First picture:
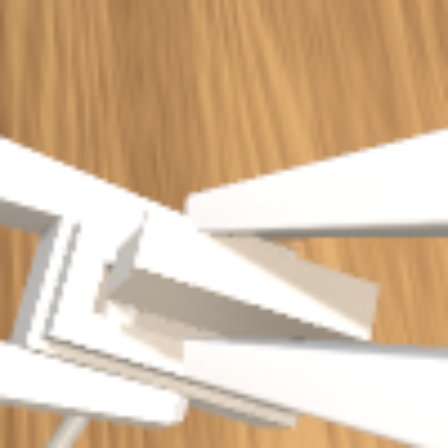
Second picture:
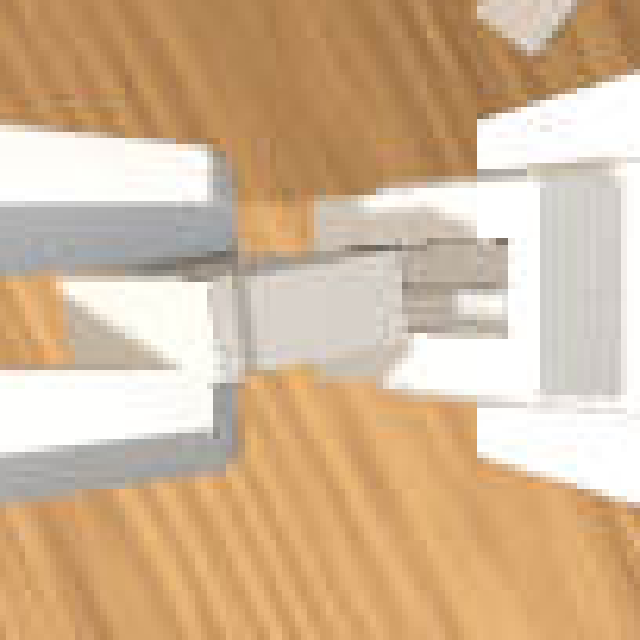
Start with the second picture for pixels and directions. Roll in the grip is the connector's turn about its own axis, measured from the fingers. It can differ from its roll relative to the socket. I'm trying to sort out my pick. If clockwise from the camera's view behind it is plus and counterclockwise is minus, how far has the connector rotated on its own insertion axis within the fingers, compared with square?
17°

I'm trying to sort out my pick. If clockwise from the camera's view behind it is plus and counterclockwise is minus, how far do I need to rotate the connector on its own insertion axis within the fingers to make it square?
-17°

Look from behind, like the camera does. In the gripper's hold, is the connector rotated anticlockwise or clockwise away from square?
It's rotated clockwise by 17 degrees.

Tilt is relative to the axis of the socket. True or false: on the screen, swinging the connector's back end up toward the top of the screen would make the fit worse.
False

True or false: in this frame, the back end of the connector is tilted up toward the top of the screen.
False

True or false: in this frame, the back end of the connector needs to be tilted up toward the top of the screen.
True

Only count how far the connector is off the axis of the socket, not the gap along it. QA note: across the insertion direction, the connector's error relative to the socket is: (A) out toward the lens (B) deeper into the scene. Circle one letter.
A

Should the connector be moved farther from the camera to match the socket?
Yes

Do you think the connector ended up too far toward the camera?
Yes
